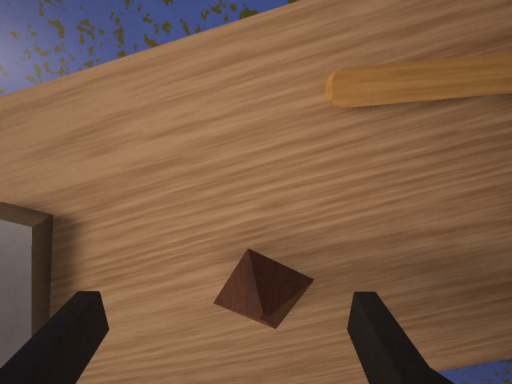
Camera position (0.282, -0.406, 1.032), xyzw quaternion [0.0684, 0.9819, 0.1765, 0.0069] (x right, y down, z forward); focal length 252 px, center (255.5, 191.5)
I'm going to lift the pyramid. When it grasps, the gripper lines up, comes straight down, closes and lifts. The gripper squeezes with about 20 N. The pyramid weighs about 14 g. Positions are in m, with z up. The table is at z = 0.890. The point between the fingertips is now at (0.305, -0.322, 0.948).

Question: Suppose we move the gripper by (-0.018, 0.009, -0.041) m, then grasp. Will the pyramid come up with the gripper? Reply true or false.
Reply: false

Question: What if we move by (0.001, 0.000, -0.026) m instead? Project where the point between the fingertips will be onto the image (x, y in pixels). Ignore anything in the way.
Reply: (230, 272)

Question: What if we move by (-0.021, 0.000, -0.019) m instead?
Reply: (272, 276)

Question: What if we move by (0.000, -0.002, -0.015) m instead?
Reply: (230, 284)

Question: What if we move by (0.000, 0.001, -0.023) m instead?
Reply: (232, 278)

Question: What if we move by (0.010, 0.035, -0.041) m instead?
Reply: (228, 304)

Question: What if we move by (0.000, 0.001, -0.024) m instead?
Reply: (232, 275)

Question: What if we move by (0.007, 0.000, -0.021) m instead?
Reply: (219, 280)
